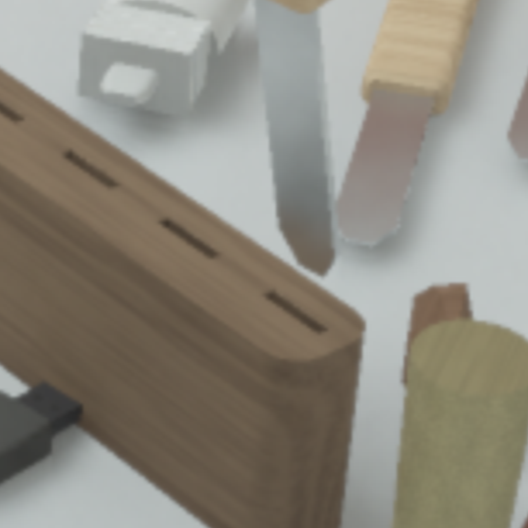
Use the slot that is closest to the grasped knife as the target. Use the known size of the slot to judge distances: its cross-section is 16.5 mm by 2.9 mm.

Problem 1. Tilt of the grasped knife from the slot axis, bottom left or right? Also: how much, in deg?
9 deg right
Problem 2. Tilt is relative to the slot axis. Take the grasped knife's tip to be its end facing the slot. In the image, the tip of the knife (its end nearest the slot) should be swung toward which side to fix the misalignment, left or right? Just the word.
left
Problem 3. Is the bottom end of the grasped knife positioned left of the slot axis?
No
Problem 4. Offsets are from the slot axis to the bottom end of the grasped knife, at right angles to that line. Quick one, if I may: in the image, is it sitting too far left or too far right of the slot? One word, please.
right
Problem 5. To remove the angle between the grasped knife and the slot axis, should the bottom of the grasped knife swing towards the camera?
Yes
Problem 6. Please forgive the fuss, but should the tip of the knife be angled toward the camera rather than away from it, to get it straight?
Yes
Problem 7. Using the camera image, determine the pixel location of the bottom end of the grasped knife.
(312, 270)
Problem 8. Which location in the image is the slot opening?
(296, 311)
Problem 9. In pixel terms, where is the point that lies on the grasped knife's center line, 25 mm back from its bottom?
(302, 173)
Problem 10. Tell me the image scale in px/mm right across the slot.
5.0
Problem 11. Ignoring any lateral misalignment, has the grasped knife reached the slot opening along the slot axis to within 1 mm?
No
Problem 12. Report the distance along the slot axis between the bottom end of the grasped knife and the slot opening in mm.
10.9 mm
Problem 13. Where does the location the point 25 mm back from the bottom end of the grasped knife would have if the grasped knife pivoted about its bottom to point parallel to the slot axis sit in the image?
(323, 166)
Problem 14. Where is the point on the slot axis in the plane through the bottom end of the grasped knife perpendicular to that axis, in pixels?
(300, 267)
